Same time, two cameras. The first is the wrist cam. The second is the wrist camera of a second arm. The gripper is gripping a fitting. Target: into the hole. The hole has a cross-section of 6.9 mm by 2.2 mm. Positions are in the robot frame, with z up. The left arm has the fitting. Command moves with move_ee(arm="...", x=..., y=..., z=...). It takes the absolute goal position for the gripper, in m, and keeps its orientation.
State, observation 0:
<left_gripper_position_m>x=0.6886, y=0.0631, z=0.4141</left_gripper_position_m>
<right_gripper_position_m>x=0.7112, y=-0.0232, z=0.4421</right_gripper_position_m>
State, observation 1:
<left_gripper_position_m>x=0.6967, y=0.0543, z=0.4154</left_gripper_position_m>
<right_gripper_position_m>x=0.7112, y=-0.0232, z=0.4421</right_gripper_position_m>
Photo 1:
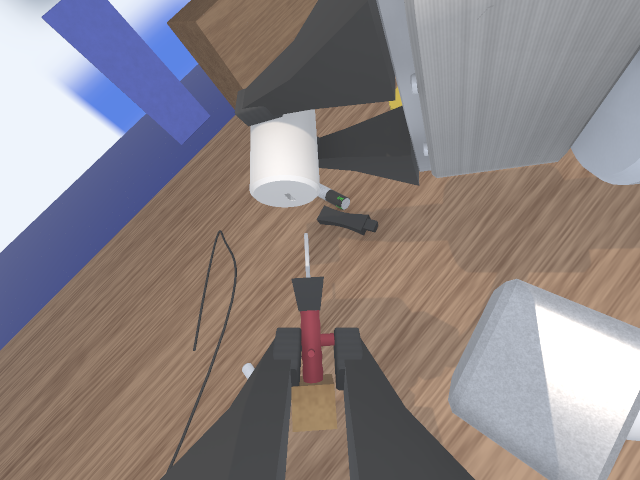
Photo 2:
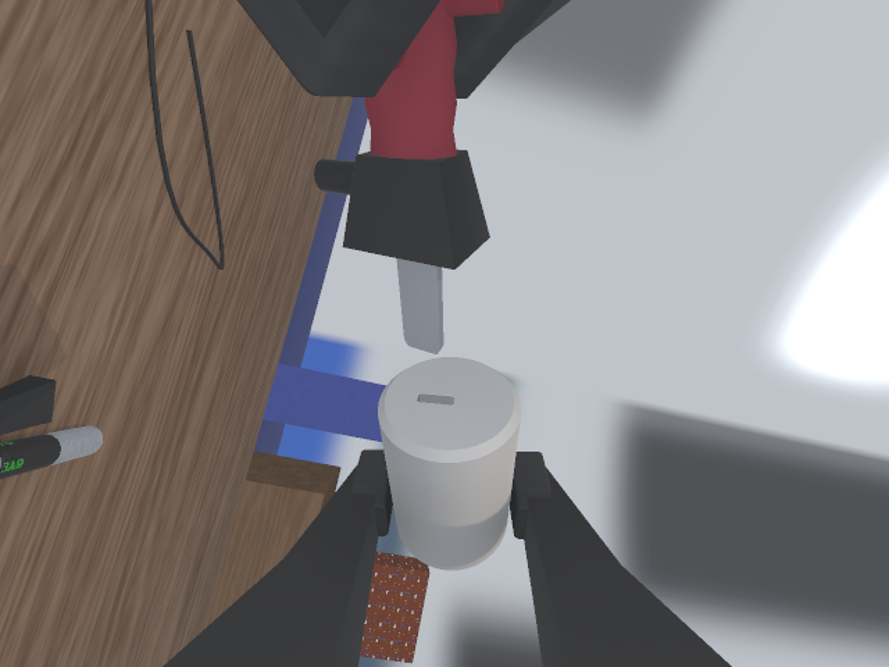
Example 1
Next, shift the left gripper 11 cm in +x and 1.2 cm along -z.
move_ee(arm="left", x=0.8067, y=0.0543, z=0.4034)
